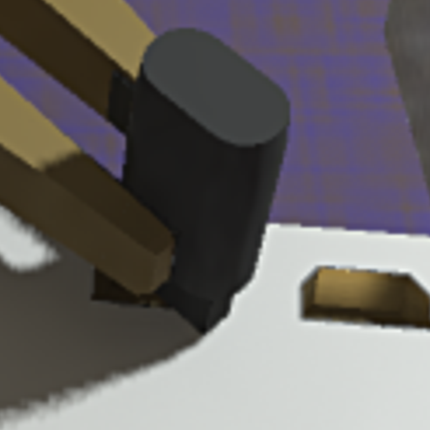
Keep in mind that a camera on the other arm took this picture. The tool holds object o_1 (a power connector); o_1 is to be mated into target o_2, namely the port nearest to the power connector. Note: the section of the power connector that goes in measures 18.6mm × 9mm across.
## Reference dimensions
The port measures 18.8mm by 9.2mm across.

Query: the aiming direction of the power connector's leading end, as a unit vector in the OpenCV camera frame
[-0.01, 0.67, 0.75]
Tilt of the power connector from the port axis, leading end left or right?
Left
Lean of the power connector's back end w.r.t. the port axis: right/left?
Right
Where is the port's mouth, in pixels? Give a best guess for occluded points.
[156, 279]
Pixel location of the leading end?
[177, 278]
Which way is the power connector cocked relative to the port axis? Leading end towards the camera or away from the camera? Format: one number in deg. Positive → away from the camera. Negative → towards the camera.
2
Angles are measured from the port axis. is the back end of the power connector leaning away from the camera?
no
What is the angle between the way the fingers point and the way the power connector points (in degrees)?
90
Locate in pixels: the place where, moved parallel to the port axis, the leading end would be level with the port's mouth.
[176, 287]
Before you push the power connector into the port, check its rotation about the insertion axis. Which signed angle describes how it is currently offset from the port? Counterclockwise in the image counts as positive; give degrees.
-41°
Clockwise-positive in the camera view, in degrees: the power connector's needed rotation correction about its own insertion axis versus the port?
-41°
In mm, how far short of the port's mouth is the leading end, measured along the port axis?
2.3 mm
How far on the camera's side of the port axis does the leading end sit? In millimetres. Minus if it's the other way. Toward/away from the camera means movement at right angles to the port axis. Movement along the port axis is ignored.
0.8
